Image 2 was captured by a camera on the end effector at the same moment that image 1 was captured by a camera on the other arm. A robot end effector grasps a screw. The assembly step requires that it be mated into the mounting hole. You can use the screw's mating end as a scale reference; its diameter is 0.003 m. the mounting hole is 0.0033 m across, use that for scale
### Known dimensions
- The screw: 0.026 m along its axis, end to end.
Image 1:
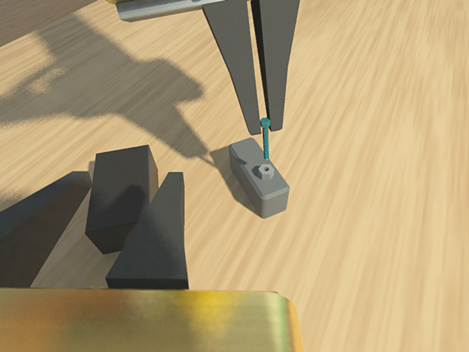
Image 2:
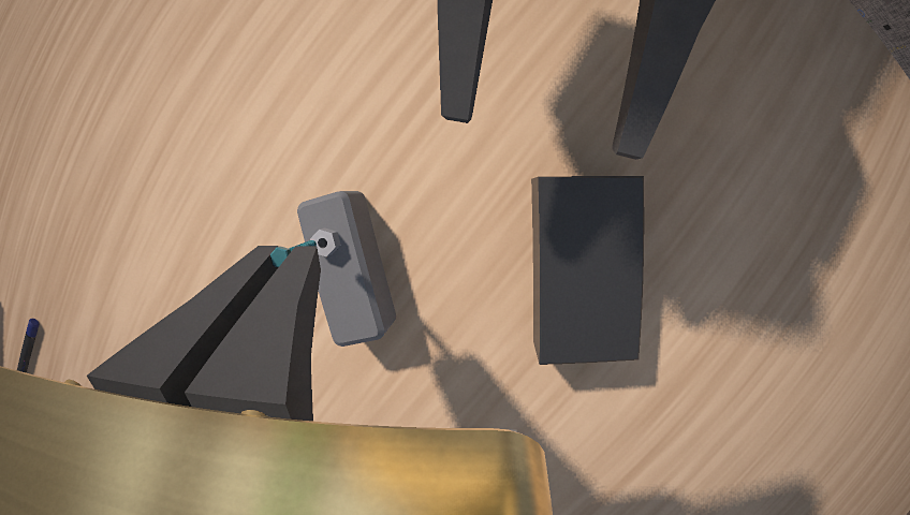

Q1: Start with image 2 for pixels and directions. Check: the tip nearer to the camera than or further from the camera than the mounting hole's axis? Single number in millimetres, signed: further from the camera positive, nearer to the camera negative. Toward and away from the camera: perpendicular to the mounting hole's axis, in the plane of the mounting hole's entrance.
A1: -0.5

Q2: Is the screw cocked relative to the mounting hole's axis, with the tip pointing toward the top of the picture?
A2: yes

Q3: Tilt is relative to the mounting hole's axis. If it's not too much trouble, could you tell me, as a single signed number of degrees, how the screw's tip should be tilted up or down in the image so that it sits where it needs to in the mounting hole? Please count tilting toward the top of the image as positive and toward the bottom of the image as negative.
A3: -2°

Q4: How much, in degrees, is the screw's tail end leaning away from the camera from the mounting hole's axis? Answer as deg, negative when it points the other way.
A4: -4

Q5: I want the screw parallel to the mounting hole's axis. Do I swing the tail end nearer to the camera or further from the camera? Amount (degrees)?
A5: 4 deg further

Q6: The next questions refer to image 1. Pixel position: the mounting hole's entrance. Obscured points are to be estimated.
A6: (266, 169)

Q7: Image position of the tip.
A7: (266, 158)

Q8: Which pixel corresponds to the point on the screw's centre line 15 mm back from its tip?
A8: (265, 137)

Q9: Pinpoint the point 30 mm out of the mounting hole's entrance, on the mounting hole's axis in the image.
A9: (268, 128)

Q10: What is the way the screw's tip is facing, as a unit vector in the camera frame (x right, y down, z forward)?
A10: [0.11, 0.64, 0.76]

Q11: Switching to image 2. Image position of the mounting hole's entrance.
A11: (322, 243)

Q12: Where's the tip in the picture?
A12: (312, 244)

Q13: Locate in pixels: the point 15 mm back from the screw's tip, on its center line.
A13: (294, 251)

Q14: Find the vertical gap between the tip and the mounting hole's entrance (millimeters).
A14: 9.7

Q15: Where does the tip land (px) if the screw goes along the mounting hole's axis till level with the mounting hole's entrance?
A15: (323, 241)

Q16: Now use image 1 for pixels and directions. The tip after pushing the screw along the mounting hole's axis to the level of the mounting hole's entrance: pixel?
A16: (265, 169)
